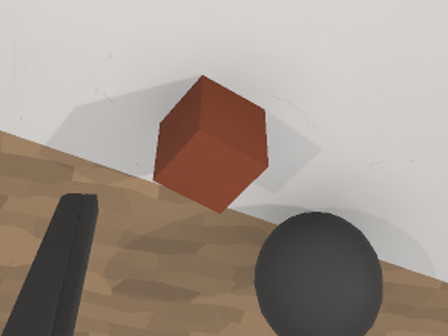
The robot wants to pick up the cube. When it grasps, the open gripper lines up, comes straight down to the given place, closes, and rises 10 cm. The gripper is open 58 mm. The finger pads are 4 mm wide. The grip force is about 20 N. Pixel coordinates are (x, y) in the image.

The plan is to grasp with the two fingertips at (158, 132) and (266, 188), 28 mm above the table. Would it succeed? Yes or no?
Yes
